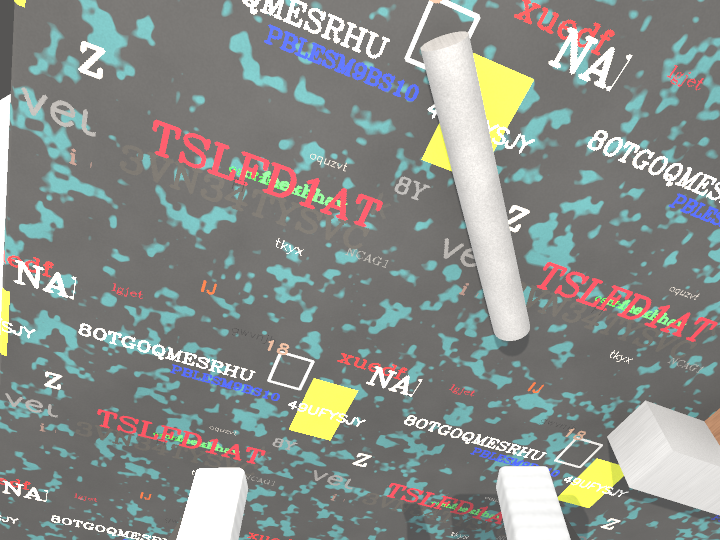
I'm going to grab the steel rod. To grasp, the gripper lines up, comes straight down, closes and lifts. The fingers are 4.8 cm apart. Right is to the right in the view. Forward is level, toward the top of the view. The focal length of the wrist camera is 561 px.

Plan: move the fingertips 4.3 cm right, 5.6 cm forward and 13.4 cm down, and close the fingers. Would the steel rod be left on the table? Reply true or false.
true

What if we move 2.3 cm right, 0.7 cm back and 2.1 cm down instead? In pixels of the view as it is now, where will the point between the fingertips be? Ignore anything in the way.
(470, 418)
